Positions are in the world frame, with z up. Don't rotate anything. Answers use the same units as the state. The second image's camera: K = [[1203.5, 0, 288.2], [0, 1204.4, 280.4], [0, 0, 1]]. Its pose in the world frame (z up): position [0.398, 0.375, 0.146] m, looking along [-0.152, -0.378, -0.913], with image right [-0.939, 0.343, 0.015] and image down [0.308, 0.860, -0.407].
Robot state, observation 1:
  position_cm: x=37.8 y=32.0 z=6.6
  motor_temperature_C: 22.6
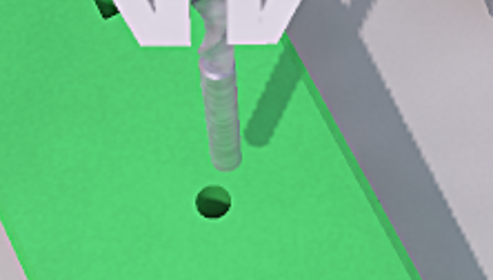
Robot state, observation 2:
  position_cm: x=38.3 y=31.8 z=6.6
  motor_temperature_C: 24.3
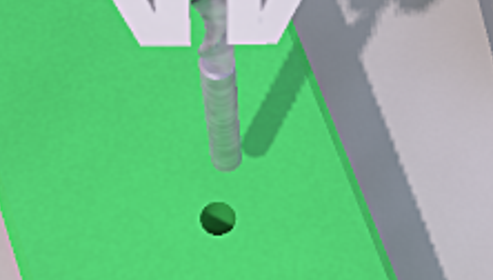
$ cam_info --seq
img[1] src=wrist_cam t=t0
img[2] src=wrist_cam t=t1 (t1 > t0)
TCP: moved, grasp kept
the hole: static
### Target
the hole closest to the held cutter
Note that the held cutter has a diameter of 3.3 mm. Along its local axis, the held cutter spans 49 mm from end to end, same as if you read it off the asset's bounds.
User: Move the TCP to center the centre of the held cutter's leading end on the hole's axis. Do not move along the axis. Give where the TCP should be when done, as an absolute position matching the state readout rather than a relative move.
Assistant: x=38.5 y=32.1 z=6.6
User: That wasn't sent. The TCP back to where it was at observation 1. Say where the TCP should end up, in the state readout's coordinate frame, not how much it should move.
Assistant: x=37.8 y=32.0 z=6.6
